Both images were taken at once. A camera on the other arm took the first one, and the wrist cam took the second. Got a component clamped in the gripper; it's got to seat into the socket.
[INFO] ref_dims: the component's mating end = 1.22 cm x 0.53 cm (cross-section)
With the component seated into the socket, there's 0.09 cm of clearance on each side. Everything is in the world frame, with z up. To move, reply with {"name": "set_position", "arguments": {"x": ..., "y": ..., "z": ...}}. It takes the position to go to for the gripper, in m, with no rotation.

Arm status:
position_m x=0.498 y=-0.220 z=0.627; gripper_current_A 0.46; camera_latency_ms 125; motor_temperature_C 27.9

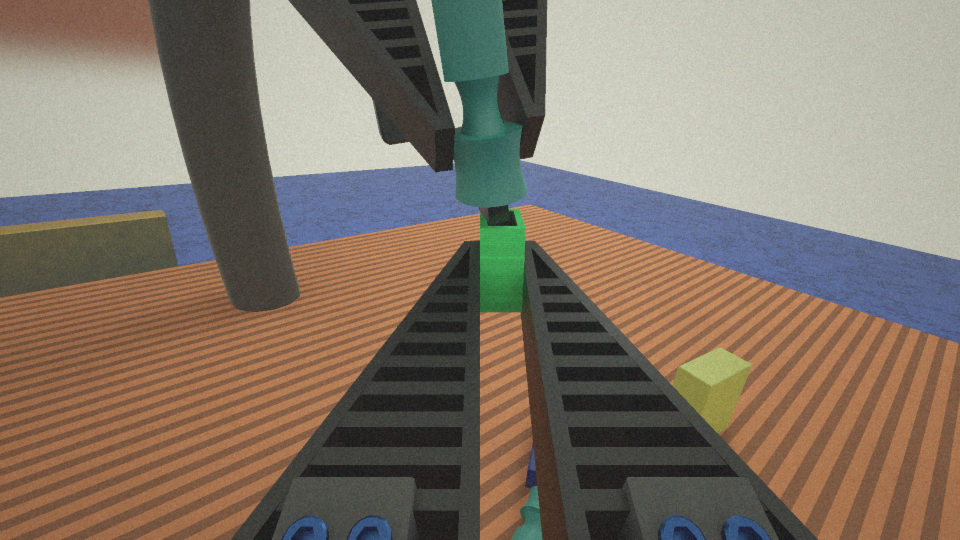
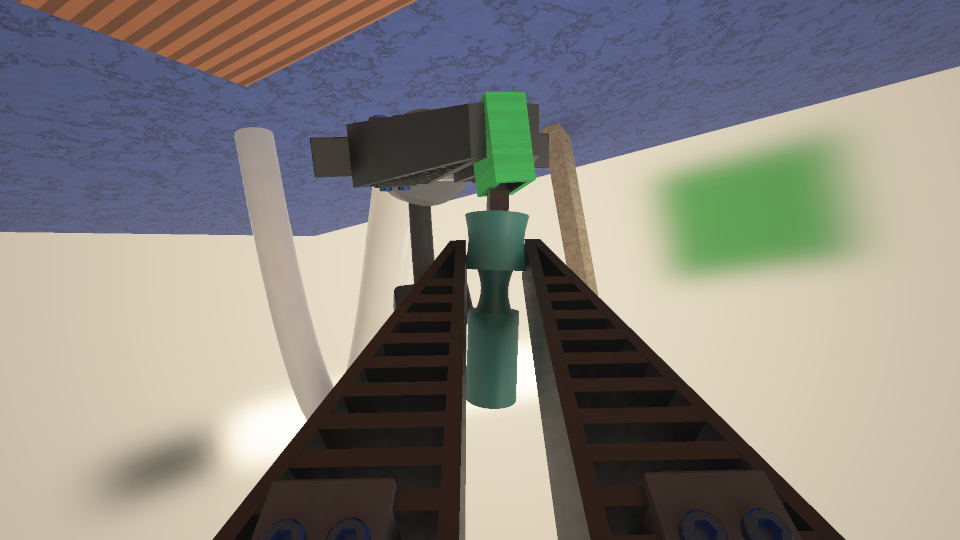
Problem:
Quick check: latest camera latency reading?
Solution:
125 ms

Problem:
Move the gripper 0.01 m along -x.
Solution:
{"name": "set_position", "arguments": {"x": 0.488, "y": -0.220, "z": 0.627}}
